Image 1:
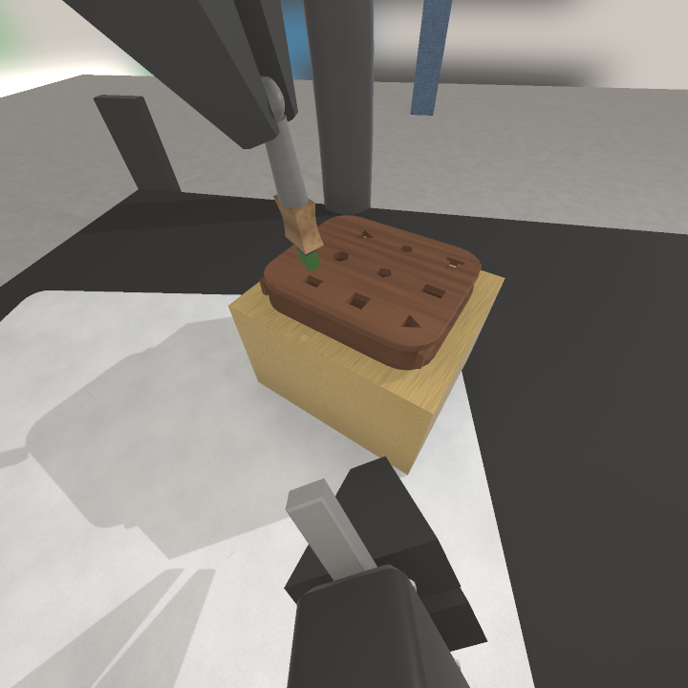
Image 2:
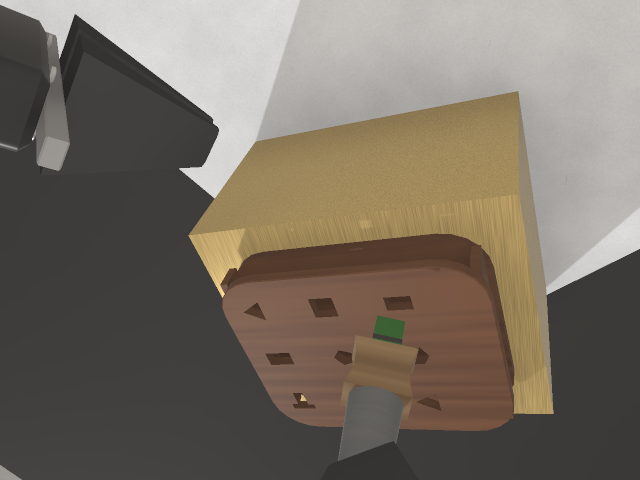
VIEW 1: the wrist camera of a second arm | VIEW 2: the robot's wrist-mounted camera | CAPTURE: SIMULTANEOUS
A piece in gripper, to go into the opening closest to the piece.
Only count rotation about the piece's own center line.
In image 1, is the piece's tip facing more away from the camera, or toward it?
Away

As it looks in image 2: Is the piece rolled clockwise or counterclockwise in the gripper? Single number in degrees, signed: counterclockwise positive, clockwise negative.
-32

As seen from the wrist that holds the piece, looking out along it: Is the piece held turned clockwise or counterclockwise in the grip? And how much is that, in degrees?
Clockwise, 32°

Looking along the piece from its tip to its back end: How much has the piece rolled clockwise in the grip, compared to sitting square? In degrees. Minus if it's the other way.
-32
